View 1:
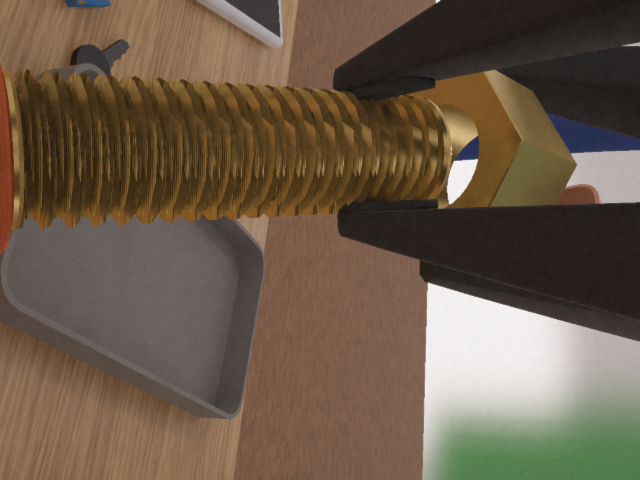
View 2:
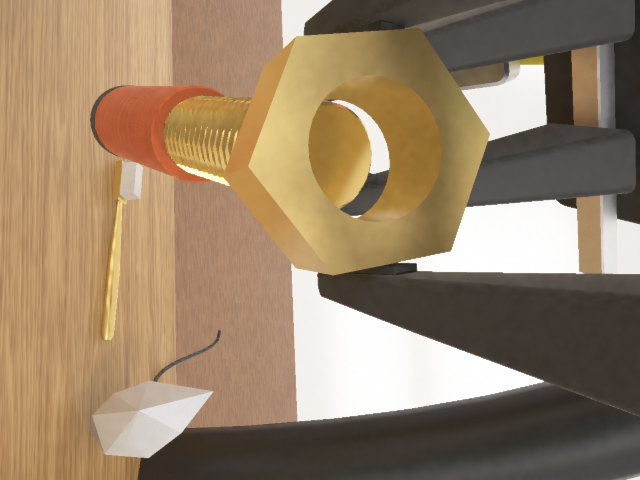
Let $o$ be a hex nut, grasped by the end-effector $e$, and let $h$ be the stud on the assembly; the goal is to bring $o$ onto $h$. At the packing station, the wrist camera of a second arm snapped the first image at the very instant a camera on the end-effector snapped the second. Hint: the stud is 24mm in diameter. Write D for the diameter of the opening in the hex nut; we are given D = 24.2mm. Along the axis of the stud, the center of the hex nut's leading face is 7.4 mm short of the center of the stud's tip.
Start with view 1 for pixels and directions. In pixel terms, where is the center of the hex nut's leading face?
[432, 158]
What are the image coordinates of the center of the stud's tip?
[415, 153]
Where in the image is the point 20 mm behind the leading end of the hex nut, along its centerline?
[487, 179]
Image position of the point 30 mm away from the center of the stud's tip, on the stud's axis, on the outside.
[515, 153]
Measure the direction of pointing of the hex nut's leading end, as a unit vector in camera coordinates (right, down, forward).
[-0.76, -0.16, -0.63]
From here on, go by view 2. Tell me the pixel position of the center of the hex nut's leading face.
[333, 161]
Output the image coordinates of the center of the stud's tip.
[327, 158]
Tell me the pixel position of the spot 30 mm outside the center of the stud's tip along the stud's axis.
[419, 175]
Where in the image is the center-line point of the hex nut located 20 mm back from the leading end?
[376, 149]
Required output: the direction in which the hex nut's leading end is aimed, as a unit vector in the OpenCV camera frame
[-0.34, -0.01, 0.94]
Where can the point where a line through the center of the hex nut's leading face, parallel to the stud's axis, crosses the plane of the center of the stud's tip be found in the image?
[314, 157]
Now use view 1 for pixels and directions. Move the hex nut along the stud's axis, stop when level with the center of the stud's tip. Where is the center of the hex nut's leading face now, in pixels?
[405, 158]
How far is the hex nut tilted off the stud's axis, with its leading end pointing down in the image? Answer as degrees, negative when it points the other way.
-14
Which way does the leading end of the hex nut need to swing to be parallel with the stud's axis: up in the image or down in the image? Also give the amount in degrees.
down, 14 degrees
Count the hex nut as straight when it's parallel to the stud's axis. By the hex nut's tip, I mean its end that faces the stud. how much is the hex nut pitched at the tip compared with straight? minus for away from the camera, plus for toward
+7°
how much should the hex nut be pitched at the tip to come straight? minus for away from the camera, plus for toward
-7°
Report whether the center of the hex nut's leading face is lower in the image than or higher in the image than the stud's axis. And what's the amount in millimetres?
lower, 1.1 mm
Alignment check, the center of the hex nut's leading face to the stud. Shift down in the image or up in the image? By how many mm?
up, 1.1 mm
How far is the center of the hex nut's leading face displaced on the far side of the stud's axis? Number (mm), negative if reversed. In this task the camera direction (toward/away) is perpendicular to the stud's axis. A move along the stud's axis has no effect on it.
3.0
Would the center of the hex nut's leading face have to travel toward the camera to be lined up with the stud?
yes
